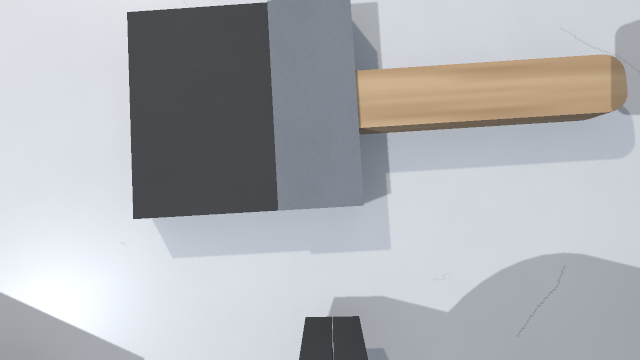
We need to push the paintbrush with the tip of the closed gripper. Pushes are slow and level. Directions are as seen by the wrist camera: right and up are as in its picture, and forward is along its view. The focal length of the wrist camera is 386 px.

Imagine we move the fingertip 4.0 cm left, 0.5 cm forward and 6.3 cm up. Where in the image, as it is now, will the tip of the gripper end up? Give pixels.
(206, 132)

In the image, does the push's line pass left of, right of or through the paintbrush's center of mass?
Left of it

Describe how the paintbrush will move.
It slides, and turns clockwise by about 25° (seen from above).
